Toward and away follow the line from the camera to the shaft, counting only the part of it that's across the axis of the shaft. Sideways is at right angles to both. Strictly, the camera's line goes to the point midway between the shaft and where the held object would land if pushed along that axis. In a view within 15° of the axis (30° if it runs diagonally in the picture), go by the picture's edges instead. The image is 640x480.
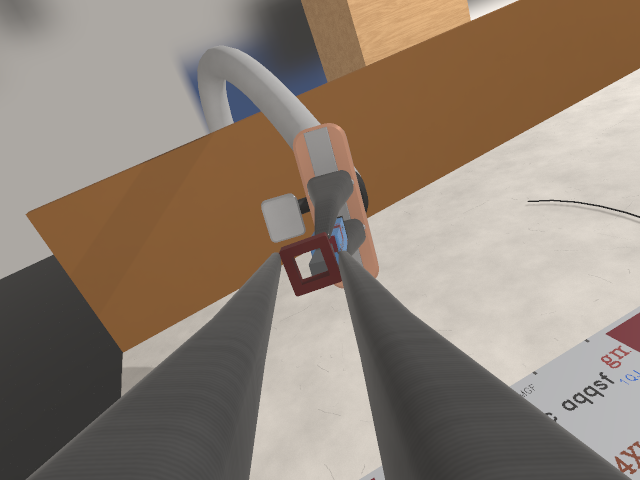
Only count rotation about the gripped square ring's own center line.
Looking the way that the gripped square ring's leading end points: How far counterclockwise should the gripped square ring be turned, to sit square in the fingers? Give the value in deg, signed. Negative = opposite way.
-19
